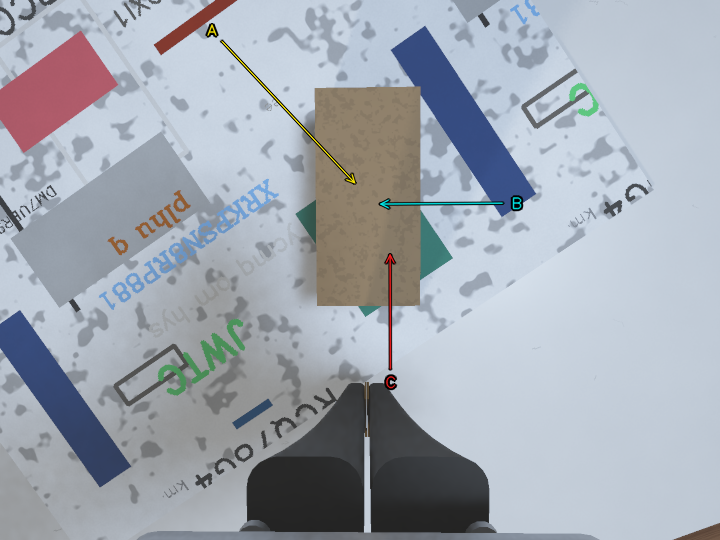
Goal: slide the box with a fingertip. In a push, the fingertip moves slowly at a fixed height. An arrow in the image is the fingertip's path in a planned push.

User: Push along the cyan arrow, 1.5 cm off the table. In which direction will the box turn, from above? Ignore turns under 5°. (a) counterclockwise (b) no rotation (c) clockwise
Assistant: b
